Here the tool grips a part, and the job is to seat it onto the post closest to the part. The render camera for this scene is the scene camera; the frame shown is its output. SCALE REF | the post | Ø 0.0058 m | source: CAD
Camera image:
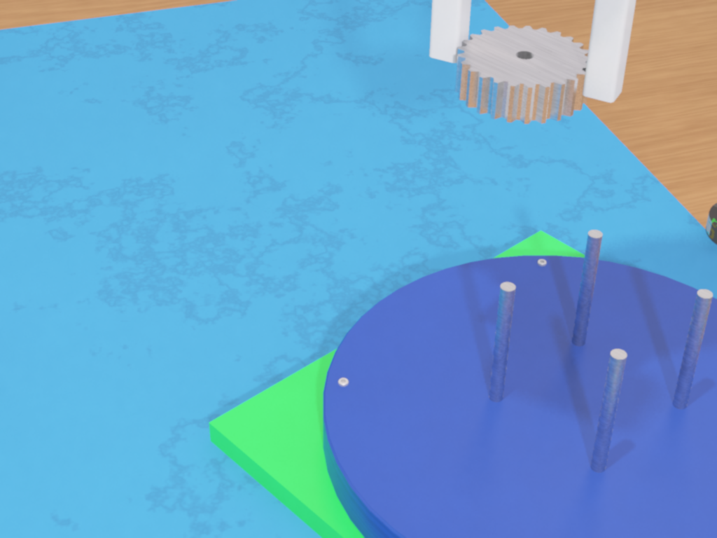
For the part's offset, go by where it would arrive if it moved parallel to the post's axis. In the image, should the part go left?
No
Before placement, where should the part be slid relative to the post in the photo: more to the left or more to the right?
It should be slid more to the right.
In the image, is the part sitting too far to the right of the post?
No
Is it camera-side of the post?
No.
